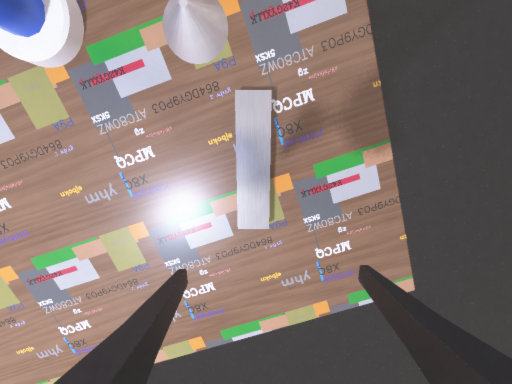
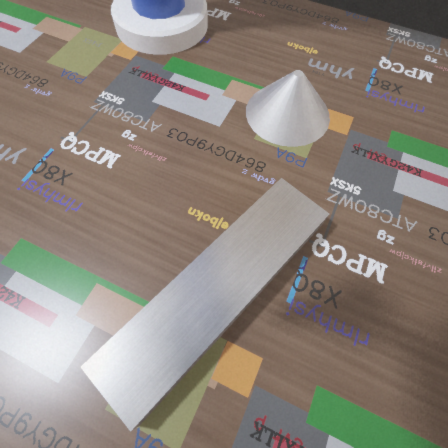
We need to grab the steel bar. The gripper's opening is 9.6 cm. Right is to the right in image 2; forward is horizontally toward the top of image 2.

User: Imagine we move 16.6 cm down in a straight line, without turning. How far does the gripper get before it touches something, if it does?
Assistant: About 15.3 cm
